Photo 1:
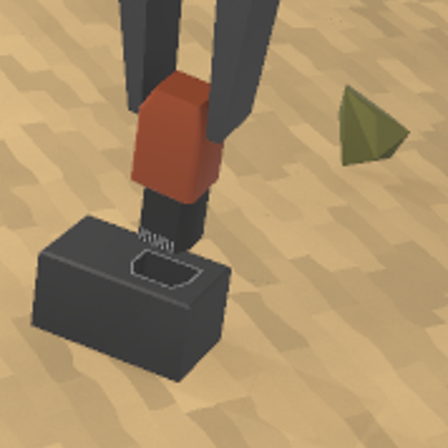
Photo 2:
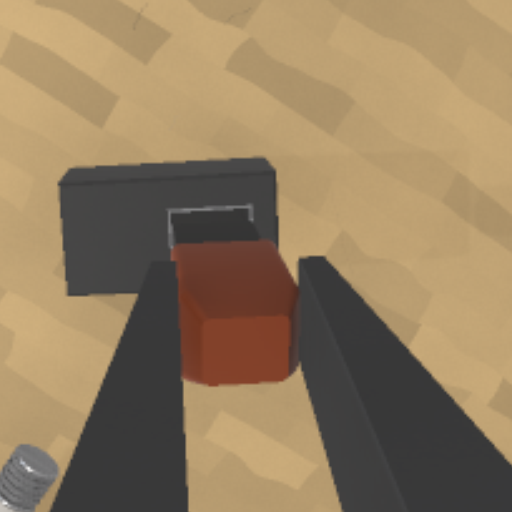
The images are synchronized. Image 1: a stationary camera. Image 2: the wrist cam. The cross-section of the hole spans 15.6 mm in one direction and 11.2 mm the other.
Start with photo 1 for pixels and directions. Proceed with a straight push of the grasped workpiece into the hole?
Not yet. Swing the grasped workpiece's tail end 7° farther from the camera, pivoting on its leading end. Then slide it straight in.

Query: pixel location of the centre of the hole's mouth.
(162, 270)

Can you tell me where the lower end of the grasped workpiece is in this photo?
(166, 237)

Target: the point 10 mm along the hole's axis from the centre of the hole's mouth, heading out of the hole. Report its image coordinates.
(167, 236)

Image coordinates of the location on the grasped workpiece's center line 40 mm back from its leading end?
(185, 105)

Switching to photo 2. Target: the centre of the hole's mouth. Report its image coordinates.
(211, 237)

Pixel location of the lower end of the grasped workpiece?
(212, 248)

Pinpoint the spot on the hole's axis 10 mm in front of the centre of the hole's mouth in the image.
(214, 249)

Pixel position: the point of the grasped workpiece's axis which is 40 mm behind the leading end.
(241, 336)

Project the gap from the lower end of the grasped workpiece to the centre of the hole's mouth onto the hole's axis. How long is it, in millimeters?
9.7 mm

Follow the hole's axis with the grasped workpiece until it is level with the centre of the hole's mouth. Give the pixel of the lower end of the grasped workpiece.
(209, 238)

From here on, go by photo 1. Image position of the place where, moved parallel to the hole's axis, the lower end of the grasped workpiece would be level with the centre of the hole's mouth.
(161, 269)
